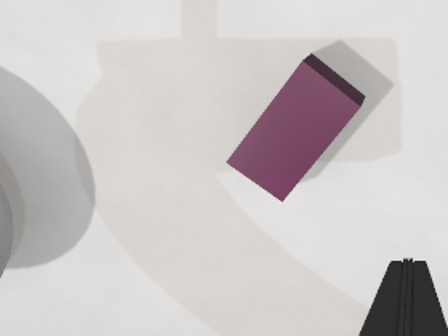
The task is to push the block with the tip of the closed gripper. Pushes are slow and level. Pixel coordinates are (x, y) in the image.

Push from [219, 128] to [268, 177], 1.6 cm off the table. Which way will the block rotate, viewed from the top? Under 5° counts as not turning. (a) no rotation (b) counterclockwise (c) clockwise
b
